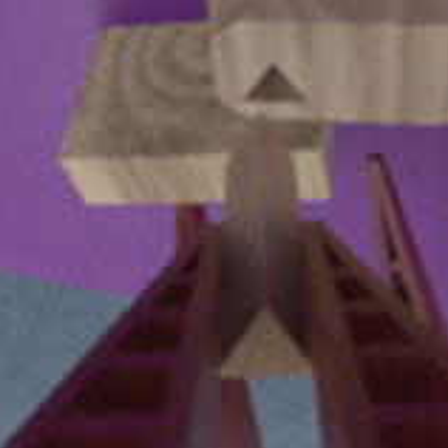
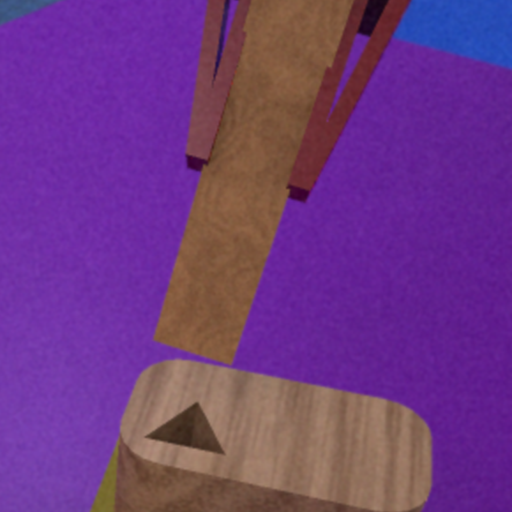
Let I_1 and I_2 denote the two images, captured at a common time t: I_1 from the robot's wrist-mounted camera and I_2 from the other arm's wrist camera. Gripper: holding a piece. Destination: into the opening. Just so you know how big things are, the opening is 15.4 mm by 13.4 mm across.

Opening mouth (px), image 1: (274, 89)
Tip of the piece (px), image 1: (260, 145)
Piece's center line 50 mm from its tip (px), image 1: (265, 318)
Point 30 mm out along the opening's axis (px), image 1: (262, 209)
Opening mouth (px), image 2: (188, 430)
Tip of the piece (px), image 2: (194, 348)
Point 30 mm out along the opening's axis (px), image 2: (210, 290)
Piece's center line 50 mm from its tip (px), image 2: (295, 26)
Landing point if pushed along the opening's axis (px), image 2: (184, 421)
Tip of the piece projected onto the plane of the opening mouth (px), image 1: (267, 82)
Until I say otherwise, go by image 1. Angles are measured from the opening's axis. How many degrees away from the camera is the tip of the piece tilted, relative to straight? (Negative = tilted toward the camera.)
25°
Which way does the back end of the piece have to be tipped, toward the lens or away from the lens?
Away from the lens
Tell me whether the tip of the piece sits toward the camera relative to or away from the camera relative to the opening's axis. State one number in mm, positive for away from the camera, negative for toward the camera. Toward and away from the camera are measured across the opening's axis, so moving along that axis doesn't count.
-2.1
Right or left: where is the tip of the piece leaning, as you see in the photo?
left
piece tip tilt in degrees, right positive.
-4
